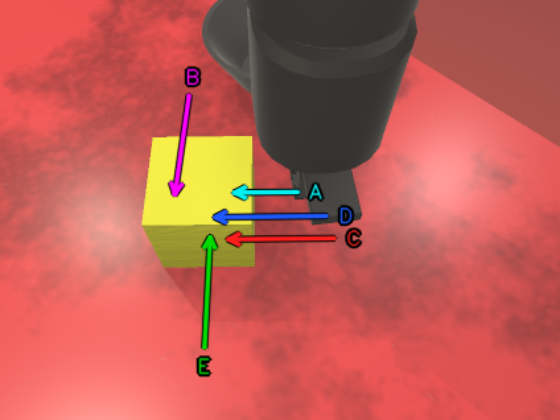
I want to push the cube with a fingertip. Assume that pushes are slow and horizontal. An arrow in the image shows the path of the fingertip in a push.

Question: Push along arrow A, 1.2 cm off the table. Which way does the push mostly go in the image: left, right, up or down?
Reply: left

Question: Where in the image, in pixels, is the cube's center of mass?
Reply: [205, 204]

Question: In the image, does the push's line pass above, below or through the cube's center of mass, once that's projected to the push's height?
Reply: Above it

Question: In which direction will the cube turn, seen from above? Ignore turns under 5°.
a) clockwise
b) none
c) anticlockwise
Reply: c
